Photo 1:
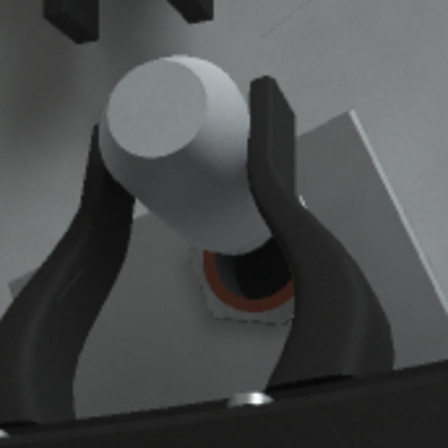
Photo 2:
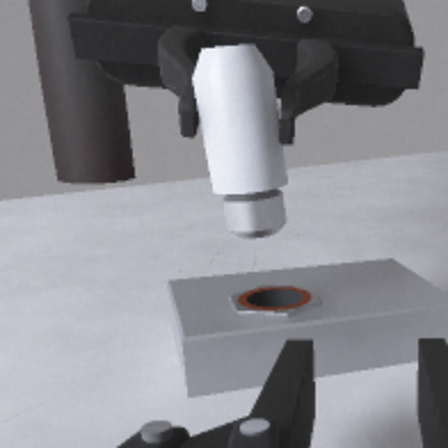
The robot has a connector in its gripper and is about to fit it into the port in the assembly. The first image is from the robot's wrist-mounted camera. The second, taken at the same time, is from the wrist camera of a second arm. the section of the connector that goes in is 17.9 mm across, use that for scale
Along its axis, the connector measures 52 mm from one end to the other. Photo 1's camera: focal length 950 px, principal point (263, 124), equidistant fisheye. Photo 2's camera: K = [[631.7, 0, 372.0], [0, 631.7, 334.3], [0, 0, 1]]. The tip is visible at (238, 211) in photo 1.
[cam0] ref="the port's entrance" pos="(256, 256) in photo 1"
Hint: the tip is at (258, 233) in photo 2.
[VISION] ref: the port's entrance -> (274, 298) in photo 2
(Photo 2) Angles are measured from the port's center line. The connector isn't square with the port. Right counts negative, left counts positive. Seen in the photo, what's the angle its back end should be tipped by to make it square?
-6°
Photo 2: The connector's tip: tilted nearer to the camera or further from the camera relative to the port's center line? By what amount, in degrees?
0°
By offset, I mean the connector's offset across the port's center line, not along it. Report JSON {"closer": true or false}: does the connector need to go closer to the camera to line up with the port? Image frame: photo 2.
{"closer": false}
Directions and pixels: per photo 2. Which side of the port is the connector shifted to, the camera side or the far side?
The camera side, 3.1 mm.
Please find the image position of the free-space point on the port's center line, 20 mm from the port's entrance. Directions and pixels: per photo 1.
(225, 234)
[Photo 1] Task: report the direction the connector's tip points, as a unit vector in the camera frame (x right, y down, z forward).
[0.19, 0.36, 0.91]
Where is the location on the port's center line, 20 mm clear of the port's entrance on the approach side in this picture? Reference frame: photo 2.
(271, 237)
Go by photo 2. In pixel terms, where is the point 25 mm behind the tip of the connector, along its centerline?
(244, 148)
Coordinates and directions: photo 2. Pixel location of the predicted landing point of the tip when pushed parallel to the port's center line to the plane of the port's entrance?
(263, 301)
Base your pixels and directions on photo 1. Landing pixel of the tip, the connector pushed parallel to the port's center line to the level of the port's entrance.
(270, 237)
